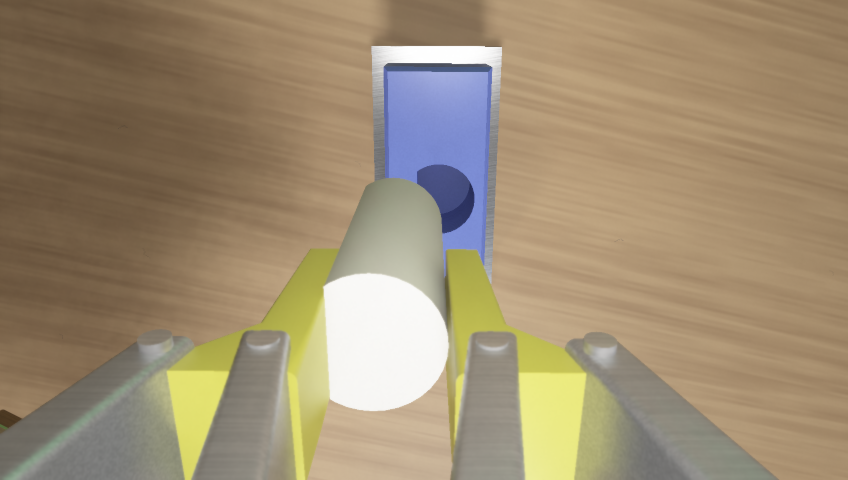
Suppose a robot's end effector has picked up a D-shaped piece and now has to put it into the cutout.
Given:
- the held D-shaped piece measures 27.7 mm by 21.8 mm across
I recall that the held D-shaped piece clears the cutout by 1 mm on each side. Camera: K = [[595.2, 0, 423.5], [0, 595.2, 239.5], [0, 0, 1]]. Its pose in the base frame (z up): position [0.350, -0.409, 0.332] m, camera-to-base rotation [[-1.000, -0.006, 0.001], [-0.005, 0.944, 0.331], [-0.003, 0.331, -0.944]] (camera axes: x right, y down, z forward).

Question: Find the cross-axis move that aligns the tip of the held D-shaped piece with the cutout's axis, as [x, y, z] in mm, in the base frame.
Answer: [-14.5, 12.5, 0.0]
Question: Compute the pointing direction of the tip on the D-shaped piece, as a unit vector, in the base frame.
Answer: [-0.01, 0.00, -1.00]
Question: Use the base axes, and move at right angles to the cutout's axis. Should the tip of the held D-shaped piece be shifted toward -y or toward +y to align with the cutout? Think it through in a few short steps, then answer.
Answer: Move to the right ≈ 14.5 mm, along [-1.00, 0.00, 0.00]
Move toward the bottom of the picture ≈ 12.6 mm, along [0.00, 1.00, 0.00]
y: 14.5 × 0.0 + 12.6 × 1.0 = 12.6 mm
Answer: +y
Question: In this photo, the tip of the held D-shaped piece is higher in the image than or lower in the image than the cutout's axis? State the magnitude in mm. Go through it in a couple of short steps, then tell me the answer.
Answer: Tip at [394, 224], cutout at [438, 199]
Gap along the axis ≈ 72.1 mm
Pushed straight in, it lands at [403, 169]
Its miss has a component of 30.0 px toward the top of the picture
Scale that way ≈ 2.39 px/mm
Offset = 30.0 / 2.39 = 12.6 mm
Answer: Higher, 12.6 mm
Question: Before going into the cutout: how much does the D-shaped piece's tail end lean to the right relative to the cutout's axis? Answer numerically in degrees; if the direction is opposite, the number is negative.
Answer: 0
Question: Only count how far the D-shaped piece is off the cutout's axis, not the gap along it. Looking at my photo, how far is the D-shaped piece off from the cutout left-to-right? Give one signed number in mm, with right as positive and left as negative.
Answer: -14.5 mm
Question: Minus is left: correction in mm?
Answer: 14.5 mm
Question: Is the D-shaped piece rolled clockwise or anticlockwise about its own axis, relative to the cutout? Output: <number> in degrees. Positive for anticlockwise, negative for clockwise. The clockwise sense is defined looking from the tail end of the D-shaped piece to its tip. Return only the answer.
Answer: 0
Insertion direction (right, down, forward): [0.00, -0.33, 0.94]
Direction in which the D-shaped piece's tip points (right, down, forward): [0.01, -0.33, 0.94]
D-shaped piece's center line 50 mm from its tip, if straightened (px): [382, 296]
